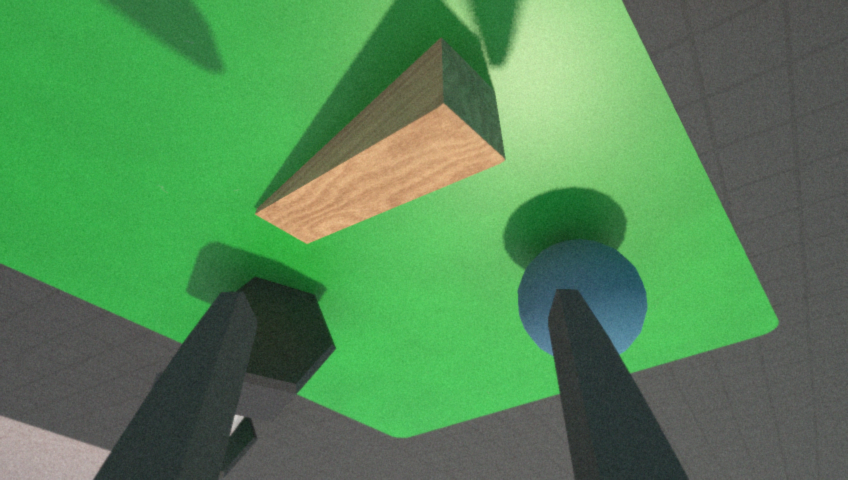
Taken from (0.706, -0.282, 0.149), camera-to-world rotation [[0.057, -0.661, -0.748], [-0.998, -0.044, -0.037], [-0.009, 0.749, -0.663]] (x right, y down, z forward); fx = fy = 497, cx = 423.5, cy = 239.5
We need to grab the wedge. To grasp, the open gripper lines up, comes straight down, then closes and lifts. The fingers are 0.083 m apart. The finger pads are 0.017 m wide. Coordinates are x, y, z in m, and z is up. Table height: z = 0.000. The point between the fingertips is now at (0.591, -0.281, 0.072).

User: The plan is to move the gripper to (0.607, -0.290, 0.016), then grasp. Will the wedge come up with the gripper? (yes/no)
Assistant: yes
